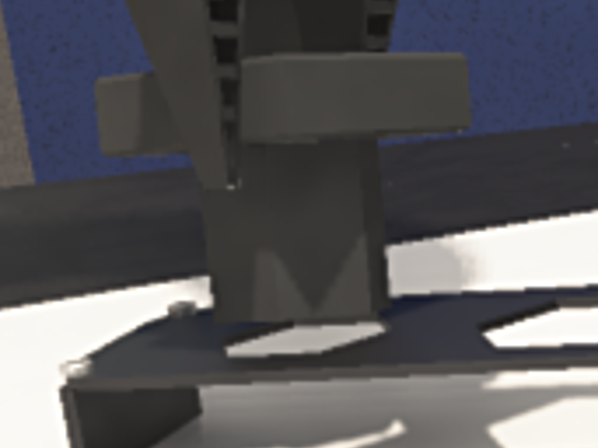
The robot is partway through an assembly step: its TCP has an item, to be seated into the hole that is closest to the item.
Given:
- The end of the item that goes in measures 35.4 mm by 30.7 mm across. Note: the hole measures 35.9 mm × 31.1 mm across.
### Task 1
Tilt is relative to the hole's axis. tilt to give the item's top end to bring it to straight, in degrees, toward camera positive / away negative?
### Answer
+9°
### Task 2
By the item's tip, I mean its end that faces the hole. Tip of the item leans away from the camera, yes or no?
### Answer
No
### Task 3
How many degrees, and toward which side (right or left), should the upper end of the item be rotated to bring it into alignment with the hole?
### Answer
4° to the left
